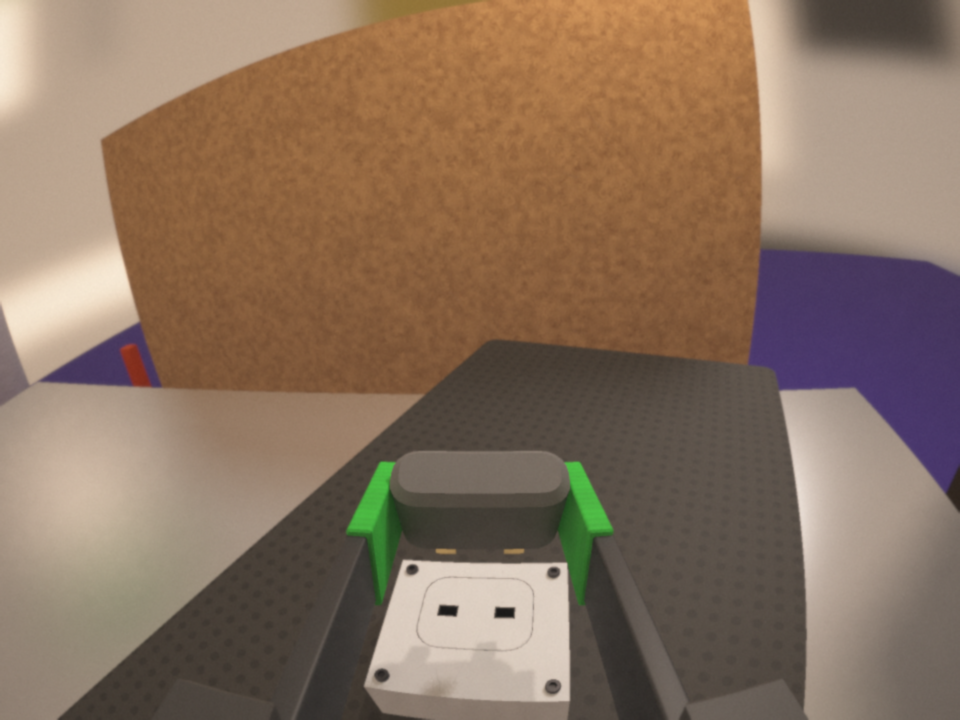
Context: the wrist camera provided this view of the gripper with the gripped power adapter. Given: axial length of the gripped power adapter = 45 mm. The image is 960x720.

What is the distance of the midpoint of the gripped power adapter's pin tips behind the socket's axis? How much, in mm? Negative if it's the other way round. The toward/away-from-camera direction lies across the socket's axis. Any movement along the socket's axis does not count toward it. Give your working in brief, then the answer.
Leading end at (479, 548), socket at (476, 611)
Gap along the axis ≈ 37.4 mm
Pushed straight in, it lands at (489, 611)
Its miss has a component of 1.6 px toward the viewer
Scale that way ≈ 2.05 px/mm
Offset = 1.6 / 2.05 = 0.8 mm
Answer: -0.8

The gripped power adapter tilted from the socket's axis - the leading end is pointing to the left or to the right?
left

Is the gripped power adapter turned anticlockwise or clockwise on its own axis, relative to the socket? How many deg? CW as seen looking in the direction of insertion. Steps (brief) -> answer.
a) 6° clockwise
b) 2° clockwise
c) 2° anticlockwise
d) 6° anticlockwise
Across its leading end, its midline runs from (436, 548) to (523, 548)
Matched to the socket, that would run from (437, 544) to (523, 552)
So it's rolled about 6° anticlockwise
Answer: d

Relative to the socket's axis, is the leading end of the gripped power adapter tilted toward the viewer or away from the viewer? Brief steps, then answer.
Leading end at (479, 548)
30 mm back along its center line: (479, 503)
If it were straight, that would be at (469, 480)
The difference has a component of 20.9 px toward the viewer
At about 2.28 px/mm, that's 20.9 / 2.28 = 9.2 mm
Its upper end leans asin(9.2 / 30) = 18° that way, so its leading end points away from the viewer
Answer: away

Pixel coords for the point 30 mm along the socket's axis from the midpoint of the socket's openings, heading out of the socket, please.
(466, 563)

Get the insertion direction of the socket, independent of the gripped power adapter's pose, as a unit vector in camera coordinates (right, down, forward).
[0.10, 0.91, 0.41]

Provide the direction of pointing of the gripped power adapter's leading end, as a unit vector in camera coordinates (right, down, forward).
[0.00, 0.75, 0.66]

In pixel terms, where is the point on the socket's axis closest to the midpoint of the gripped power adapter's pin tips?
(463, 549)
